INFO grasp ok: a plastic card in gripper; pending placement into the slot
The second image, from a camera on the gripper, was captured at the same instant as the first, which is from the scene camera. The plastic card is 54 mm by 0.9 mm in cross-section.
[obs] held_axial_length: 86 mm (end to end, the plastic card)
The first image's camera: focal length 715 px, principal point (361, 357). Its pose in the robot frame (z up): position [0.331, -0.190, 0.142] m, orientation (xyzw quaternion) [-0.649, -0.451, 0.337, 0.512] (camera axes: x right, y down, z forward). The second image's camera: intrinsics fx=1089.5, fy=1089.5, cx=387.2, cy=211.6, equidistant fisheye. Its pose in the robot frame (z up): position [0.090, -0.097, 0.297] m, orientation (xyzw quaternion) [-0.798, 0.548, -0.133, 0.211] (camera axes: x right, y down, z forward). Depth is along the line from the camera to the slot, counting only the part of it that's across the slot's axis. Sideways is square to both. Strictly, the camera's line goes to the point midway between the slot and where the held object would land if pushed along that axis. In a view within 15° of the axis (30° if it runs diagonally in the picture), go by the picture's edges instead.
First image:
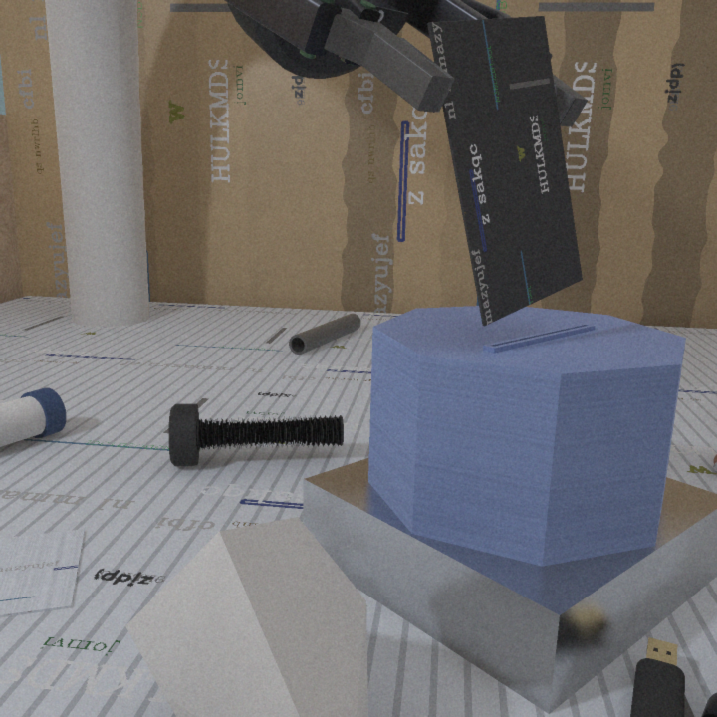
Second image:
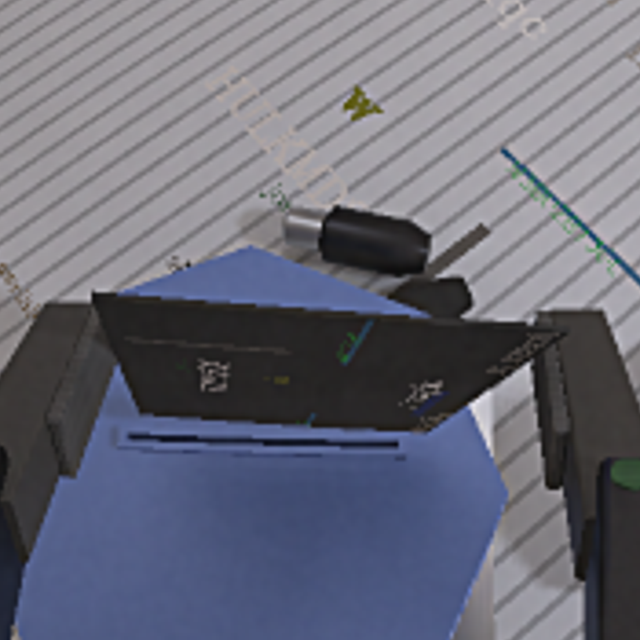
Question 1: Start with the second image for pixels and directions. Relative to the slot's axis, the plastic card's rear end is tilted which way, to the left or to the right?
right
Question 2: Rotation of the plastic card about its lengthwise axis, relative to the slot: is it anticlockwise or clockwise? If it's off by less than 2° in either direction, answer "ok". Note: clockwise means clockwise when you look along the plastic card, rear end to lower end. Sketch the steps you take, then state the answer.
Across its lower end, its midline runs from (147, 413) to (419, 430)
Matched to the slot, that would run from (147, 413) to (419, 430)
So it's rolled about 0°
Final answer: ok
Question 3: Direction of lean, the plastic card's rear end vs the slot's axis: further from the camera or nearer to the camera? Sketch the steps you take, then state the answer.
Lower end at (284, 423)
50 mm back along its center line: (307, 374)
If it were straight, that would be at (247, 317)
The difference has a component of 70.5 px nearer to the camera
At about 6.44 px/mm, that's 70.5 / 6.44 = 10.9 mm
Its rear end leans asin(10.9 / 50) = 13° that way, so its lower end points further from the camera
Final answer: nearer
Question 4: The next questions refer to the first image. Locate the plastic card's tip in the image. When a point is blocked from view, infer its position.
(536, 301)
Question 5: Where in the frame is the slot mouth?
(543, 334)
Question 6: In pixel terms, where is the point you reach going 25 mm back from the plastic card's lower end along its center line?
(523, 224)
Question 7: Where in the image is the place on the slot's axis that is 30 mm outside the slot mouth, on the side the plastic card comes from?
(551, 243)
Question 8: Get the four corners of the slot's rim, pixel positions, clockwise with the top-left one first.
(491, 345), (584, 324), (588, 325), (495, 345)
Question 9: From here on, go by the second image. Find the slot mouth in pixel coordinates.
(260, 441)
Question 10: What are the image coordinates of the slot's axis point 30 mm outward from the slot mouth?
(237, 391)
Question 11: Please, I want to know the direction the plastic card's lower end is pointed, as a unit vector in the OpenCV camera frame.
[-0.16, 0.33, 0.93]
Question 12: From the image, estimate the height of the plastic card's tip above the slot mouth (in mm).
11.8
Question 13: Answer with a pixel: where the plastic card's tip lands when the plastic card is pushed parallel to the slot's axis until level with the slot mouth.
(290, 441)
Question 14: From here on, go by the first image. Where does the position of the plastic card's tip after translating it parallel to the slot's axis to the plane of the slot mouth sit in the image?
(533, 337)
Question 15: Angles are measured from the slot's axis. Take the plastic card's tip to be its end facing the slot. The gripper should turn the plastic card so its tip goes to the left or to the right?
So the tip goes to the left.
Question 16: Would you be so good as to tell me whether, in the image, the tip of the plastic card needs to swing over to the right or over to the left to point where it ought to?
It needs to swing 13° over to the left.
